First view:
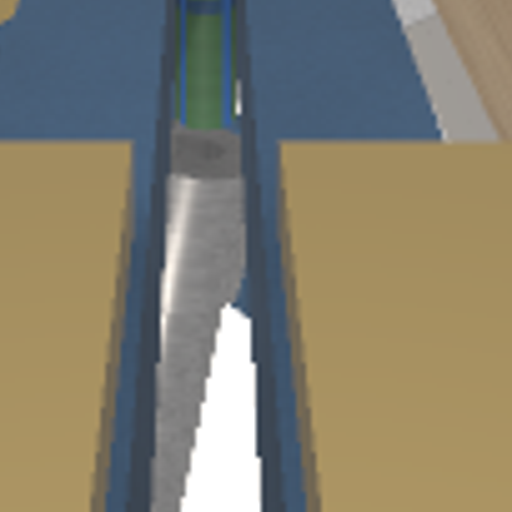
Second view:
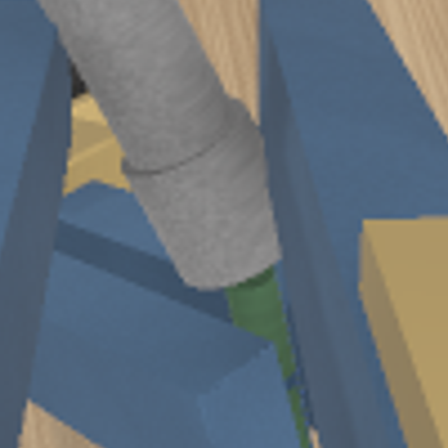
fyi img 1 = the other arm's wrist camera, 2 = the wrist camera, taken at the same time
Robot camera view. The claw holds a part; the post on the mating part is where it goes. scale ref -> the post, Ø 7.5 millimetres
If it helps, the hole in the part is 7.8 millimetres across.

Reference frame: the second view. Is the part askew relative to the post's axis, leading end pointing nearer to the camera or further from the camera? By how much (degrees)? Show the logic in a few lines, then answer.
If it were straight, the part would be seen about 61° from end-on
It's seen about 63° from end-on
Its rear end leans 63 - 61 = 2° further from the camera, so its leading end points nearer to the camera
Final answer: nearer, 2°
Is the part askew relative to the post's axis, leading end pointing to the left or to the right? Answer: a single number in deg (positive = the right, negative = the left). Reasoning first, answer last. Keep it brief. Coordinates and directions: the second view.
Leading end at (242, 245)
30 mm back along its center line: (141, 60)
If it were straight, that would be at (197, 42)
The difference has a component of 58.6 px to the left
At about 7.72 px/mm, that's 58.6 / 7.72 = 7.6 mm
Its rear end leans asin(7.6 / 30) = 15° that way, so its leading end points to the right
Final answer: 15
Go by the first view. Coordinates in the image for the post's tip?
(205, 114)
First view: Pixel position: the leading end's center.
(194, 147)
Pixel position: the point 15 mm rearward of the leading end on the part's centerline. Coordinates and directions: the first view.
(173, 254)
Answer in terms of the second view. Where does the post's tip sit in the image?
(249, 274)
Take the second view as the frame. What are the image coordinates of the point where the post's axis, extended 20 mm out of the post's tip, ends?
(220, 145)
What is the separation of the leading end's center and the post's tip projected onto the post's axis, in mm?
5.9 mm
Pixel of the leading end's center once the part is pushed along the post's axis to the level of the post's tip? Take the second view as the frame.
(250, 282)
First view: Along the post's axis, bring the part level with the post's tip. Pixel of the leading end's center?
(194, 107)
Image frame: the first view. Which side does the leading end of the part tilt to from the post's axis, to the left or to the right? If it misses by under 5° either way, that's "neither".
right
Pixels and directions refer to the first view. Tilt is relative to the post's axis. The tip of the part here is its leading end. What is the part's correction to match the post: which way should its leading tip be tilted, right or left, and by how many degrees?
Left, 11 degrees
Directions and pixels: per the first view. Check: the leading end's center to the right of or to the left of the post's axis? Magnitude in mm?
left, 1.4 mm
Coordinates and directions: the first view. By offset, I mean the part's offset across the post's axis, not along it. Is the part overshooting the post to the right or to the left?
left
